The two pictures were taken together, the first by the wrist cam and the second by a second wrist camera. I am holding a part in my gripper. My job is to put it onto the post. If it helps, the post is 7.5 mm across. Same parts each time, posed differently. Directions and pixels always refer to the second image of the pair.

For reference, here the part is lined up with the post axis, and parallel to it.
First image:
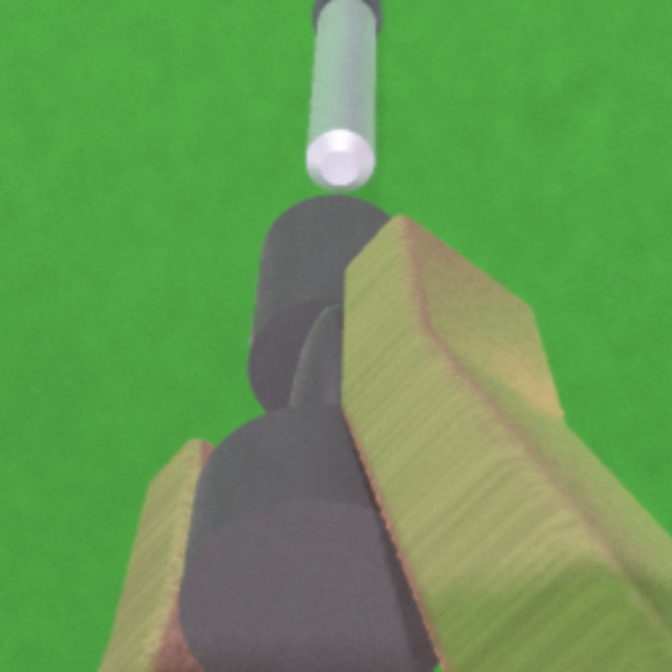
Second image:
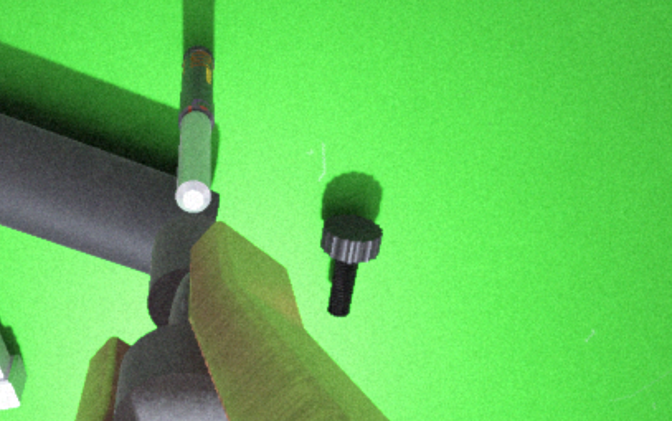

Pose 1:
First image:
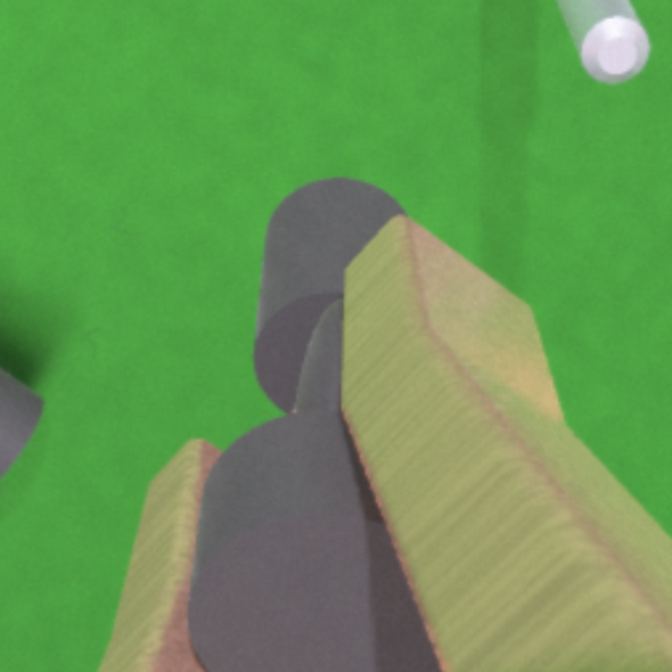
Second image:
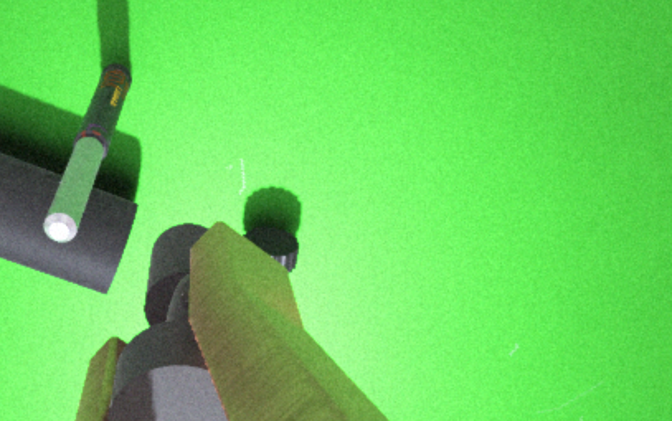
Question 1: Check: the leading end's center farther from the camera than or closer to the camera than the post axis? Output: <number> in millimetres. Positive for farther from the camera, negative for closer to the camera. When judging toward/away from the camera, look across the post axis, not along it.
-18
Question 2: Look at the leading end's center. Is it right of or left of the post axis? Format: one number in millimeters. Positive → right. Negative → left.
27
